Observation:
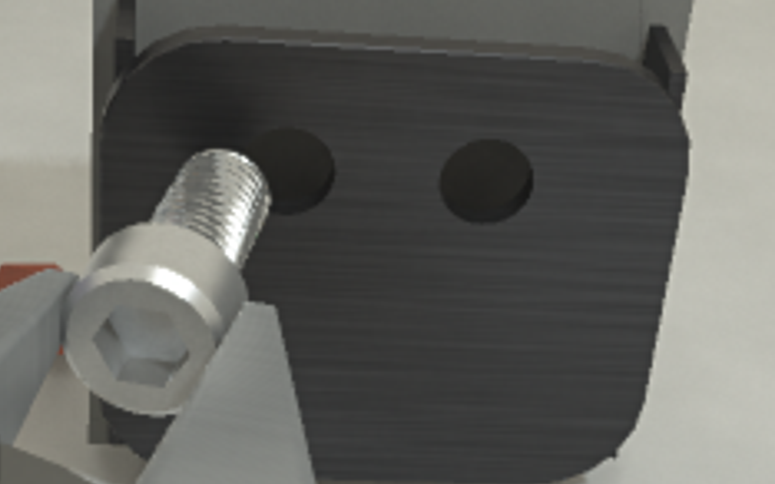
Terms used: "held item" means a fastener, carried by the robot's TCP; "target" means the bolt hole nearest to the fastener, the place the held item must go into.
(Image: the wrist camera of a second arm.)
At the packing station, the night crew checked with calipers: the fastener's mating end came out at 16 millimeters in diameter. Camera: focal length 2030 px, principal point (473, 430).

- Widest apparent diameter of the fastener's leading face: 90 px
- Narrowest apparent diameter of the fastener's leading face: 77 px
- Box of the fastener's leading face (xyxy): [180, 151, 267, 232]
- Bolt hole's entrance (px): (286, 172)
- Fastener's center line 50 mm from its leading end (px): (142, 344)
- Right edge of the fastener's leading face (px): (267, 194)
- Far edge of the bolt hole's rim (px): (288, 215)
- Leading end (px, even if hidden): (223, 192)
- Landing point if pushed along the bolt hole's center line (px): (223, 160)
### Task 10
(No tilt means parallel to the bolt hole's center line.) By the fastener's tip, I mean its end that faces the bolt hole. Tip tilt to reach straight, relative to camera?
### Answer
2.0° toward the camera.
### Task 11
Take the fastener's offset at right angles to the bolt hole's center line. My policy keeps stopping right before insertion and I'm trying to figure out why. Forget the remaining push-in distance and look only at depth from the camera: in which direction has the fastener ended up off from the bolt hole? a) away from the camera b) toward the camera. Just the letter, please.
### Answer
b
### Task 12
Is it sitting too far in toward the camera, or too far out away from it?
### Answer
Too far in toward the camera
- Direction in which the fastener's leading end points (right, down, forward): [0.13, -0.53, 0.84]
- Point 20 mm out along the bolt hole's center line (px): (291, 229)
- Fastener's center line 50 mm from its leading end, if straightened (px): (228, 356)
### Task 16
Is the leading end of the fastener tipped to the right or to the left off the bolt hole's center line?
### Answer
Right
